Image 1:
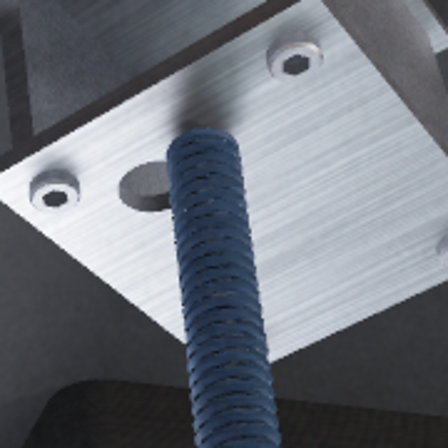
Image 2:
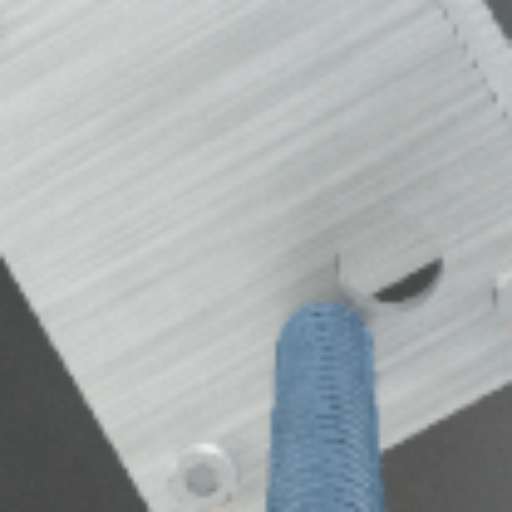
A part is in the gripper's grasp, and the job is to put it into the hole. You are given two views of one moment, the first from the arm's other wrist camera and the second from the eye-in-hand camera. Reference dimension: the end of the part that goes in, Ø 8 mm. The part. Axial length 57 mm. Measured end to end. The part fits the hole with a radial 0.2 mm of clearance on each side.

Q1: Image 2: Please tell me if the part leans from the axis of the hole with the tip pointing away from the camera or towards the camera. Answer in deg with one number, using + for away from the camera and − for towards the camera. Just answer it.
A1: 0.6

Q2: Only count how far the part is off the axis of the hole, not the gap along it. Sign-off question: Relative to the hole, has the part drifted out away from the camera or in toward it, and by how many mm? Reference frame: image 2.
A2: Out away from the camera, 7 mm

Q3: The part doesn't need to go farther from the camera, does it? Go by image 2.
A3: No, it doesn't.

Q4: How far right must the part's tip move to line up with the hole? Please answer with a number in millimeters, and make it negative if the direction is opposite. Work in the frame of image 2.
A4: 5

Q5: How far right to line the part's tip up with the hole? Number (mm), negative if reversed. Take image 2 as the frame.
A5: 5
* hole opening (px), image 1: [156, 186]
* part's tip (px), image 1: [202, 150]
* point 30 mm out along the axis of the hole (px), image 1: [194, 418]
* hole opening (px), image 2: [389, 262]
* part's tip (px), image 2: [324, 347]
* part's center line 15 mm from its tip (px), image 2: [324, 435]
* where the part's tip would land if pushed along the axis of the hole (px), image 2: [325, 340]
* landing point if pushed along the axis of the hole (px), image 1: [200, 140]

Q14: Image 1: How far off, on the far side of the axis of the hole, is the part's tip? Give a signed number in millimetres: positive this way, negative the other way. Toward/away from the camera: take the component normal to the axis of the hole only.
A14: -6

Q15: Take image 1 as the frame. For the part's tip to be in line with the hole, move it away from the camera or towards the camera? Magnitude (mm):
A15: 6 mm away
